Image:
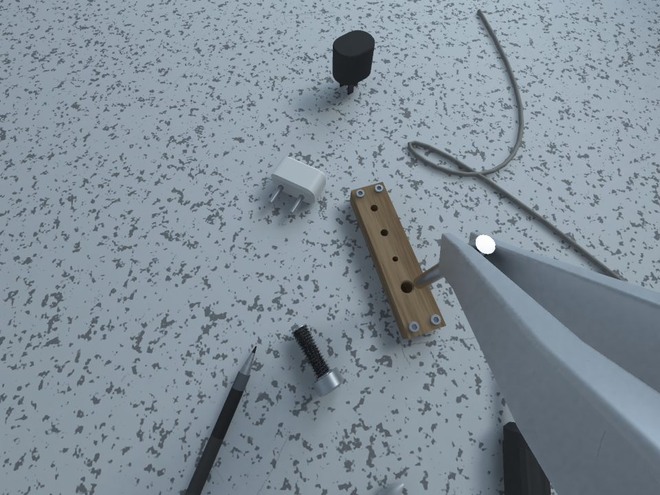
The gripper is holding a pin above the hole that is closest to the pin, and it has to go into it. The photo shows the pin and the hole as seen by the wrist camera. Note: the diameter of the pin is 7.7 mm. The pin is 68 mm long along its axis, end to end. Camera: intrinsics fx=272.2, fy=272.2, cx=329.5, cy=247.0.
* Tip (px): (419, 282)
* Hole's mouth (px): (406, 287)
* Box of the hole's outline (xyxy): [401, 281, 412, 293]
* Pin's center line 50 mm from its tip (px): (461, 258)
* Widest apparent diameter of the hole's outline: 12 px
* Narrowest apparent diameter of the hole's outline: 11 px
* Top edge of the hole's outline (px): (406, 281)
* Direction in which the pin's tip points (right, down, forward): [-0.06, 0.34, 0.94]
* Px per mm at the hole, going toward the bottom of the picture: 1.5
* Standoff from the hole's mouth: 16.6 mm
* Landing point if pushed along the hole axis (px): (411, 288)
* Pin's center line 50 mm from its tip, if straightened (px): (453, 257)
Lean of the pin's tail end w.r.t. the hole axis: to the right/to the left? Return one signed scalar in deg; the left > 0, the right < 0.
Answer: -3.6
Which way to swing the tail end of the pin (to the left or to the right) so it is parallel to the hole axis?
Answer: Left
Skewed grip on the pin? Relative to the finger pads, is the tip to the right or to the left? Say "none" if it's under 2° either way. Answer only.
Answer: Left
